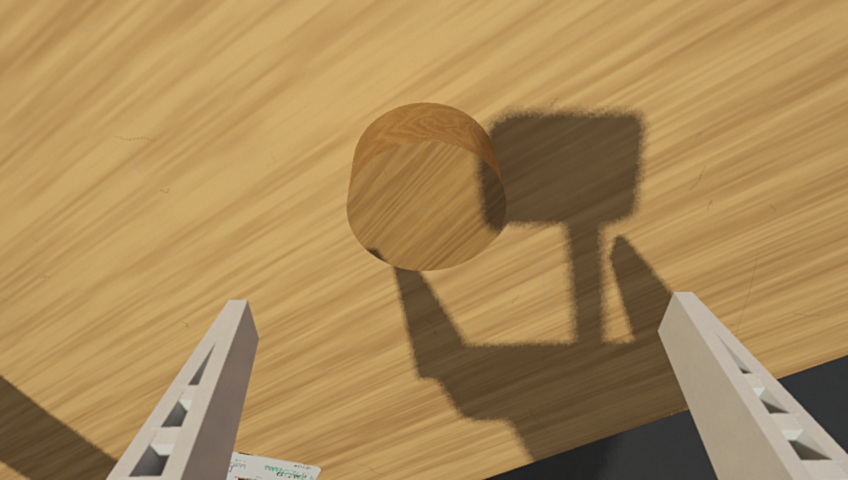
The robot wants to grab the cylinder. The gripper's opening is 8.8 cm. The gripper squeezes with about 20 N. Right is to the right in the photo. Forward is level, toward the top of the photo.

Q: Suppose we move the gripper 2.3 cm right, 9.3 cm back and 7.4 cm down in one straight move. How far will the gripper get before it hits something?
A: All the way

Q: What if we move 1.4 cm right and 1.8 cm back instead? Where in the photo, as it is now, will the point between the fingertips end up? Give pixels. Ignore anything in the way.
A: [515, 367]

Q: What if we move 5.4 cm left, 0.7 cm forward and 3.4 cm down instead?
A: [236, 198]
